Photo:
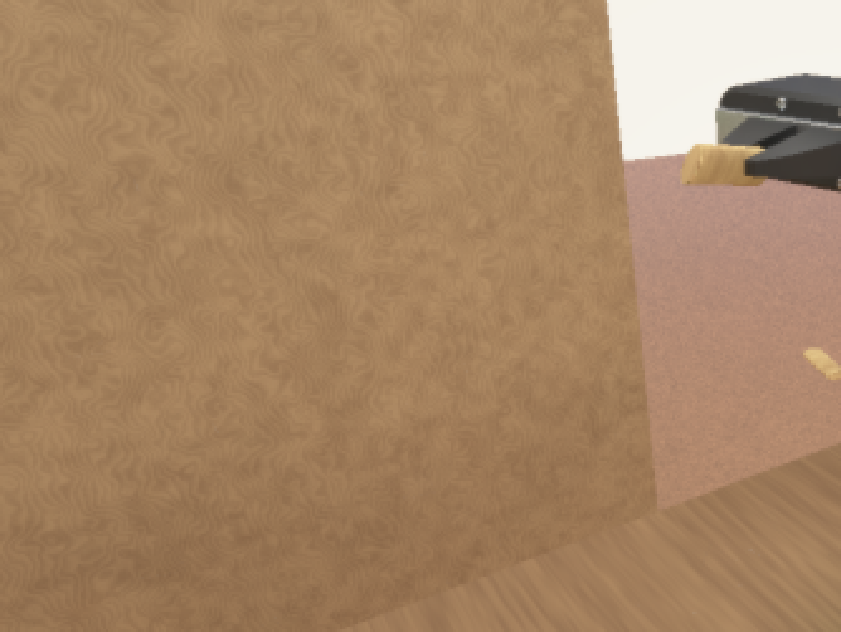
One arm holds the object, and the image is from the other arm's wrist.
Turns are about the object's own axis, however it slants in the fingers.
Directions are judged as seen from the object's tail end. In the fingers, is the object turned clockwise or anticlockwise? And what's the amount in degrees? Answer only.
anticlockwise, 21 deg
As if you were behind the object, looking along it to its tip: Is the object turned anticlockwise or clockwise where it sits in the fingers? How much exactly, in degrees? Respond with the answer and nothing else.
anticlockwise, 21 deg
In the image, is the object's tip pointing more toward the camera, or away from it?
toward
